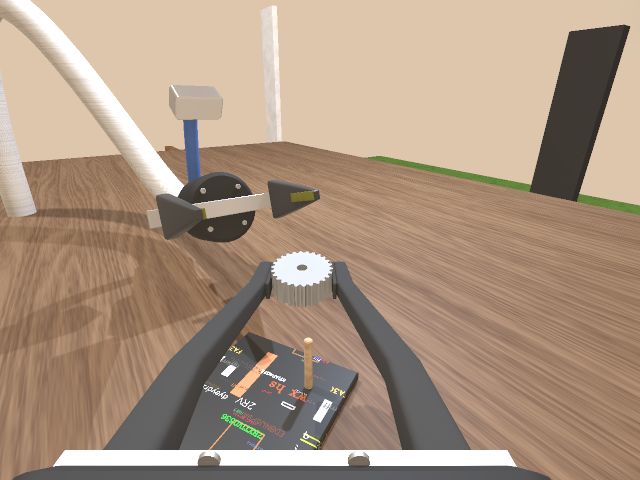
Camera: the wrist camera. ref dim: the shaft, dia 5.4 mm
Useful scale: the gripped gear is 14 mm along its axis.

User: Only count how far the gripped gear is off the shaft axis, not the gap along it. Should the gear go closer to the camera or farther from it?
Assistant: Farther

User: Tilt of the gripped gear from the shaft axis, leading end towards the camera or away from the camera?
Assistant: away

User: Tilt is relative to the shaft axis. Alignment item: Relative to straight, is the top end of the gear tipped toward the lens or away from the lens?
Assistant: The top end is tipped 7° toward the lens.

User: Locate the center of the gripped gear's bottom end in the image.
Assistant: [302, 287]

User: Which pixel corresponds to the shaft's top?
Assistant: [308, 339]

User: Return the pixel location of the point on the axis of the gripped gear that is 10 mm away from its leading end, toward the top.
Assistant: [302, 273]

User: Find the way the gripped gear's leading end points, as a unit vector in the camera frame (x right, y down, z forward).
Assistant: [-0.01, 0.86, 0.51]

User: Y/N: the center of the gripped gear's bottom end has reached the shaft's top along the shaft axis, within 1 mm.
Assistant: no

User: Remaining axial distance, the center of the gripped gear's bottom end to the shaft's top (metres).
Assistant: 0.0397 m

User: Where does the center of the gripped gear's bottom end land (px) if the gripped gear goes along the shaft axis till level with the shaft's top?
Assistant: [303, 344]
